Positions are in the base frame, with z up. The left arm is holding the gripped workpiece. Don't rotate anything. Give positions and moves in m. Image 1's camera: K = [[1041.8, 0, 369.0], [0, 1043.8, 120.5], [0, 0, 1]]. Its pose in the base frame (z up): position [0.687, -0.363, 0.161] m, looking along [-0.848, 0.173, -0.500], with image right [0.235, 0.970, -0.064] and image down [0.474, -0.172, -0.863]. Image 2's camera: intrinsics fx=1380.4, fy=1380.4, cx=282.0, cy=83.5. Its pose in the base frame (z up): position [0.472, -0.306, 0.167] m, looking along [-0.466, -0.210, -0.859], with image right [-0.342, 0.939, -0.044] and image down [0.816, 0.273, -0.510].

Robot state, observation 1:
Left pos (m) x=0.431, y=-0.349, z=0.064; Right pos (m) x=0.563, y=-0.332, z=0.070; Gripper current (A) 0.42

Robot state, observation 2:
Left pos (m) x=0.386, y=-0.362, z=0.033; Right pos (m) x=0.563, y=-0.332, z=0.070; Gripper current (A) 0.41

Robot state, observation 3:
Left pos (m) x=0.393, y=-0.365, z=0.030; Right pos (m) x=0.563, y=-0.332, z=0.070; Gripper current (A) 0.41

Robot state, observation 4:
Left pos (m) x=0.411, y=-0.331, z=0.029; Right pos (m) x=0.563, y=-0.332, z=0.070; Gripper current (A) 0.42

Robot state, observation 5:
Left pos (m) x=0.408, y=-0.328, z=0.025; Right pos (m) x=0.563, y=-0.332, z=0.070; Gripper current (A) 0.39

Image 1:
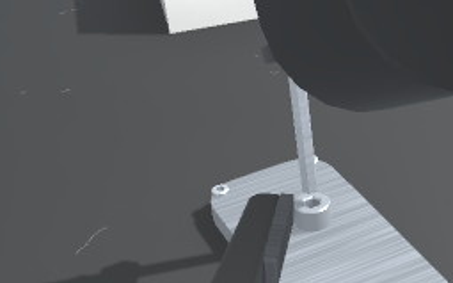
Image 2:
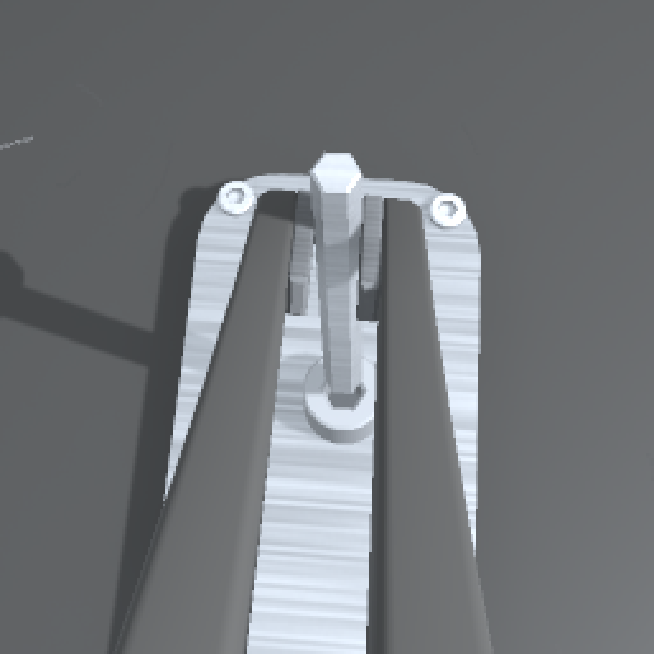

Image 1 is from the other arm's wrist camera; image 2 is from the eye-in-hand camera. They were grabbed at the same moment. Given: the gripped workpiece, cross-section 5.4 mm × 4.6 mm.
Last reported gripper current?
0.39 A
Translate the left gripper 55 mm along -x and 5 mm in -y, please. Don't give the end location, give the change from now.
x=-0.055, y=-0.005, z=0.000
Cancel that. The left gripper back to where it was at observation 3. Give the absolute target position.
x=0.393, y=-0.365, z=0.030
